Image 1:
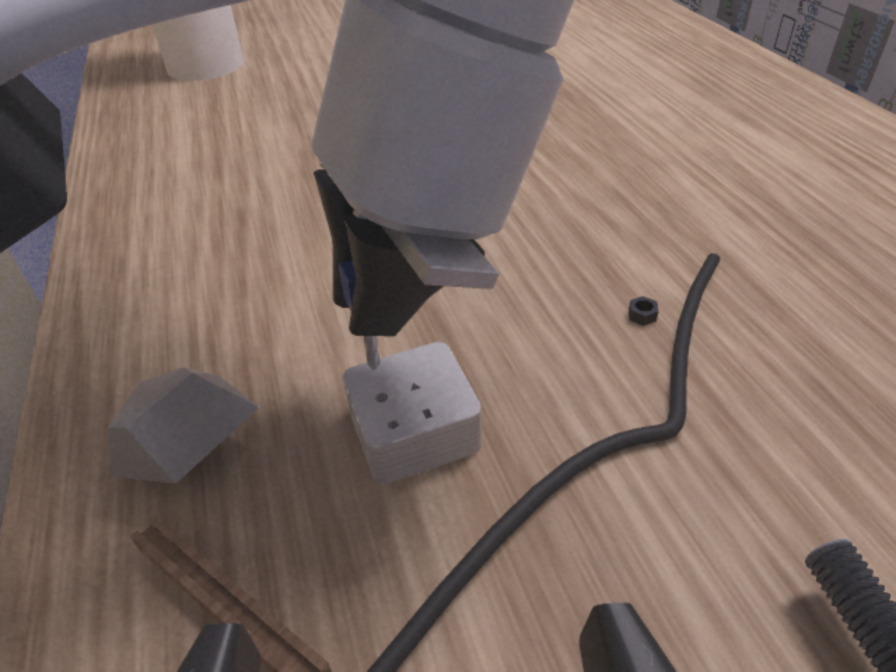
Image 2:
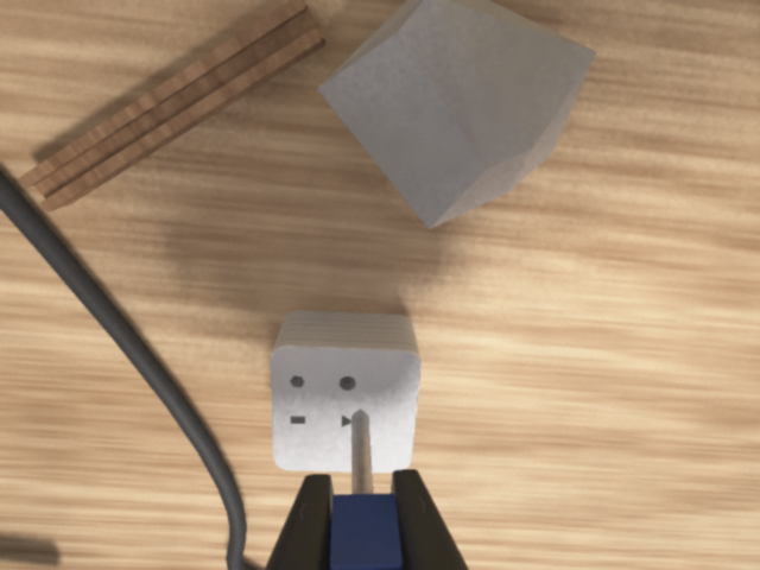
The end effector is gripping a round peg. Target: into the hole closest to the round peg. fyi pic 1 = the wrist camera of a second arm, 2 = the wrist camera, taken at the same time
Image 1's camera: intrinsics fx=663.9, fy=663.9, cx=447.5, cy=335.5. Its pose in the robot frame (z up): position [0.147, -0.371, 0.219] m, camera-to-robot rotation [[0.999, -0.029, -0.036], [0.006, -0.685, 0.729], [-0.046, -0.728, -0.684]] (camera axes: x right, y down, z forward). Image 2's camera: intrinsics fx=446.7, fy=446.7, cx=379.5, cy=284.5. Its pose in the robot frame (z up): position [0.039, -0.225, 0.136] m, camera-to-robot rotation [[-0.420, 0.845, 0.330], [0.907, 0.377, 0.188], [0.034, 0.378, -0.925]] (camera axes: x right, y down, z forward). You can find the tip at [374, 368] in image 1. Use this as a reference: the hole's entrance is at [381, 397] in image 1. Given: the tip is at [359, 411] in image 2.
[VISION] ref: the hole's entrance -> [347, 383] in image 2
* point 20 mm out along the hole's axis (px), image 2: [345, 429]
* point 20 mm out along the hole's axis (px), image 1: [375, 361]
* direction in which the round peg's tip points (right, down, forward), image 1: [0.03, 0.76, 0.66]
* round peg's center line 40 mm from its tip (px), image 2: [364, 553]
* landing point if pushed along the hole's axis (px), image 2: [360, 383]
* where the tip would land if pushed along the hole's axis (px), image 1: [378, 391]
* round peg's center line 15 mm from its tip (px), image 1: [370, 338]
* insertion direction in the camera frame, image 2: [-0.03, -0.38, 0.93]
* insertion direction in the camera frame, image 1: [0.05, 0.73, 0.68]
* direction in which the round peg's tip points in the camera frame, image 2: [-0.06, -0.41, 0.91]
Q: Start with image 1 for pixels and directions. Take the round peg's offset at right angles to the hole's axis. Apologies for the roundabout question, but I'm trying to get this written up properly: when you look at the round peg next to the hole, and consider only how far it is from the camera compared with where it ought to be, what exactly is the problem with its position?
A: It's too far from the camera
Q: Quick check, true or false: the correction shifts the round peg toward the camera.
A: True
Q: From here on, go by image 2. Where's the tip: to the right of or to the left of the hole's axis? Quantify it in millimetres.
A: right, 3.7 mm
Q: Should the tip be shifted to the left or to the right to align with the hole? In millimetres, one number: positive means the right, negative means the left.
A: -3.7
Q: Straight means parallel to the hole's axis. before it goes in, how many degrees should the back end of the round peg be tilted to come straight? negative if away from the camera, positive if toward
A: +2°
